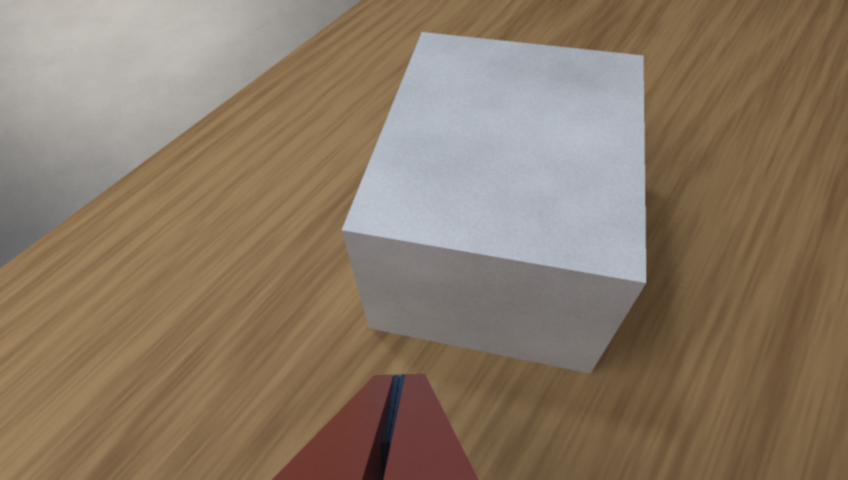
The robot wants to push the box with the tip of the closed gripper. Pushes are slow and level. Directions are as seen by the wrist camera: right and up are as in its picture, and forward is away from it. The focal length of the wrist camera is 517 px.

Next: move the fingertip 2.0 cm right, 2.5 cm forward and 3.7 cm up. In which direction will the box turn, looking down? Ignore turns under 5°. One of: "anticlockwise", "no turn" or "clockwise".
no turn

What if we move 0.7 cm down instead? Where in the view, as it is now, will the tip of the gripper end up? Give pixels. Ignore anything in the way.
[400, 416]

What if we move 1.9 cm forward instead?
[403, 372]

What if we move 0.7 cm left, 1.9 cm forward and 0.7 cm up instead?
[380, 349]

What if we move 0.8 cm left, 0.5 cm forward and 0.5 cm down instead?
[374, 404]

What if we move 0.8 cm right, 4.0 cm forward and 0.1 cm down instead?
[429, 359]

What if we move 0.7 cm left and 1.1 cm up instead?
[374, 348]
